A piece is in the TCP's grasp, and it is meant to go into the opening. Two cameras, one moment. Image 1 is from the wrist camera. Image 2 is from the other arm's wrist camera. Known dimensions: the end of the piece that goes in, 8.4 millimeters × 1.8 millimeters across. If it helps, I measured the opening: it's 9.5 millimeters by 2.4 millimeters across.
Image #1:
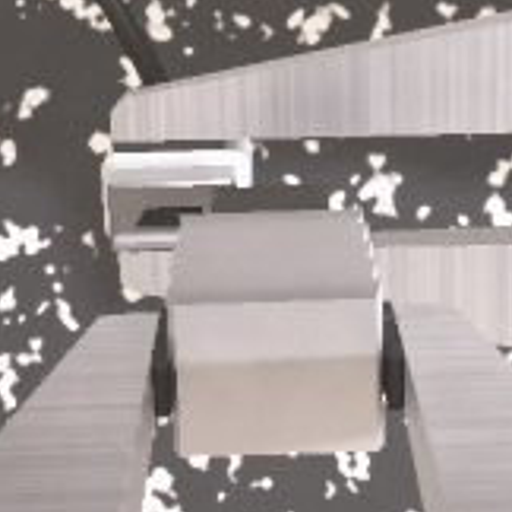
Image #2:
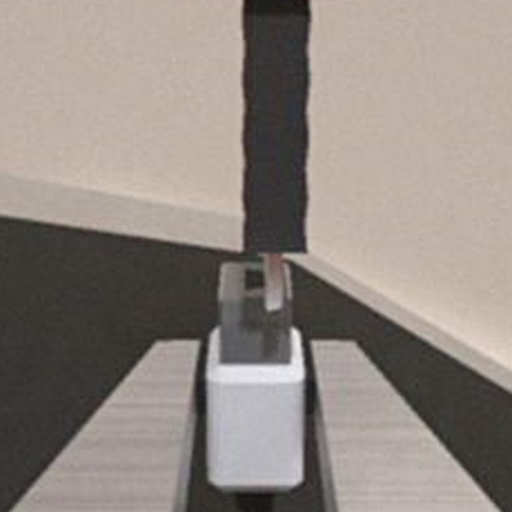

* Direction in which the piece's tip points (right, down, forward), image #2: [0.00, 0.95, 0.31]
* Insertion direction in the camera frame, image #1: [0.00, -0.29, 0.96]
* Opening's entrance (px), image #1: (173, 216)
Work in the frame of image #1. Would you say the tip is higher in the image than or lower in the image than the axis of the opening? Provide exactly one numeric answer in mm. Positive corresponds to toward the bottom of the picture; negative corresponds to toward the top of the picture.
-2
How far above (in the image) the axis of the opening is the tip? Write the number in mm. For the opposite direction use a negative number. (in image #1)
2
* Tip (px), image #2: (273, 300)
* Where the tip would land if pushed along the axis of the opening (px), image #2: (273, 310)
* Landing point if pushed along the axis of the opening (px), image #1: (271, 197)
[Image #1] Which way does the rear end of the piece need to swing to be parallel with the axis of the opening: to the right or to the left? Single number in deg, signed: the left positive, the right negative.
0
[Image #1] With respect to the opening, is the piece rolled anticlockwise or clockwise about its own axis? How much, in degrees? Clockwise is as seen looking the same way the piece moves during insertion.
0 degrees
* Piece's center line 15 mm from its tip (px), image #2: (274, 163)
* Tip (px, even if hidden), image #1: (271, 199)
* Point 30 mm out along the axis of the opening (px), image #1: (157, 293)
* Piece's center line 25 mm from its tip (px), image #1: (273, 259)
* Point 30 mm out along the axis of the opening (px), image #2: (255, 18)
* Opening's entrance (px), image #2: (255, 279)
